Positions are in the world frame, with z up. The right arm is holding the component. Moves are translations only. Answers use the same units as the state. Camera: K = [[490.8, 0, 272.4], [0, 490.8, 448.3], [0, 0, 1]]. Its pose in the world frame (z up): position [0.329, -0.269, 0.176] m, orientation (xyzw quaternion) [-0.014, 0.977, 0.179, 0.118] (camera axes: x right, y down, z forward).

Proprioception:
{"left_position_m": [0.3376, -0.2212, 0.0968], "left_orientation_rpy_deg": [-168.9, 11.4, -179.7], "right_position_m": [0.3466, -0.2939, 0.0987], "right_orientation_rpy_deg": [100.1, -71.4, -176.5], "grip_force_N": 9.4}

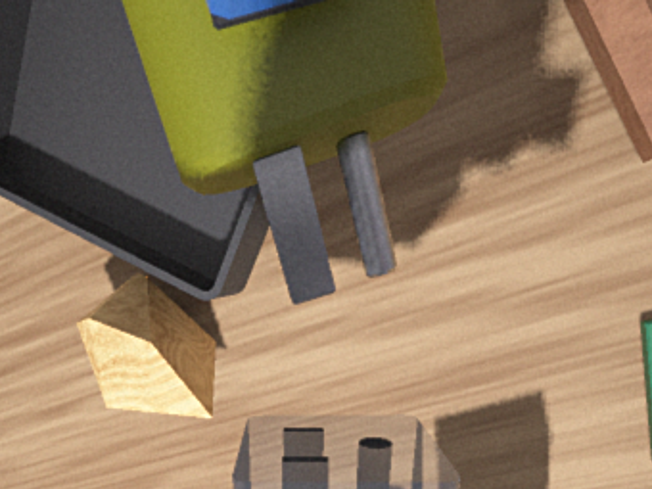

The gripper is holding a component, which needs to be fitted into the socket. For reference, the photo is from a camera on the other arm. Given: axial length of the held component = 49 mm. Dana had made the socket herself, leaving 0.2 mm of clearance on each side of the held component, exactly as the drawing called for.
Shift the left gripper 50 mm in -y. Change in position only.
[0.0000, -0.0500, 0.0000]
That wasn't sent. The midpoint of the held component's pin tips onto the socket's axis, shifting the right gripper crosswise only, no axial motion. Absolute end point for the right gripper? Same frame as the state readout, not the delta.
[0.3461, -0.2937, 0.1062]
